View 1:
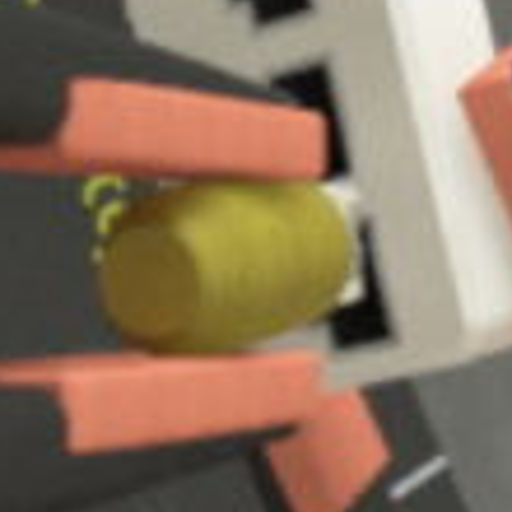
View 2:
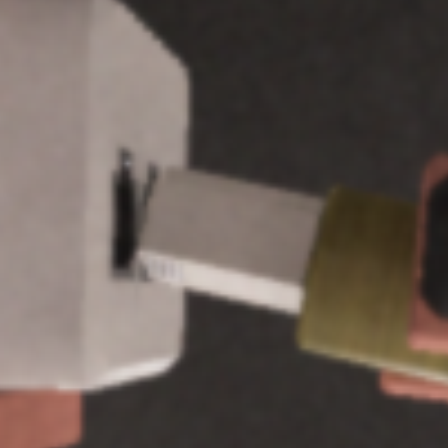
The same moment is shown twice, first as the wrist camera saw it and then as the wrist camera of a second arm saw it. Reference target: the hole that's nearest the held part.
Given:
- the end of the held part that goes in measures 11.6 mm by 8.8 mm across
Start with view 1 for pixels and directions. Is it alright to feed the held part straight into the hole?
Not yet. Tilt the held part's rear end 12° to the far side, pivoting on its tip. Turn it 12° counterclockwise, as seen from its rear end. Move the held part 5.3 mm toward the bottom of the picture. Then slide it straight in.
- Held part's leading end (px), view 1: (330, 241)
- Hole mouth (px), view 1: (350, 289)
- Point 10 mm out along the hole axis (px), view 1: (302, 301)
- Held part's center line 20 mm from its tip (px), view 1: (264, 255)
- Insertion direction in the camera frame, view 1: [0.45, -0.10, 0.89]
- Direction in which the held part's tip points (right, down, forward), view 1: [0.27, -0.07, 0.96]
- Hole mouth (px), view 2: (123, 227)
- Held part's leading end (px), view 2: (151, 229)
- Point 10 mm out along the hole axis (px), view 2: (238, 229)
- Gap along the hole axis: 1.7 mm
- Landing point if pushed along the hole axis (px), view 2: (132, 228)
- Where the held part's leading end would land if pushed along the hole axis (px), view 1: (337, 239)
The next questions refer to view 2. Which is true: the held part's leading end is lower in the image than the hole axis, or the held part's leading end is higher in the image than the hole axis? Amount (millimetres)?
0.1 mm lower
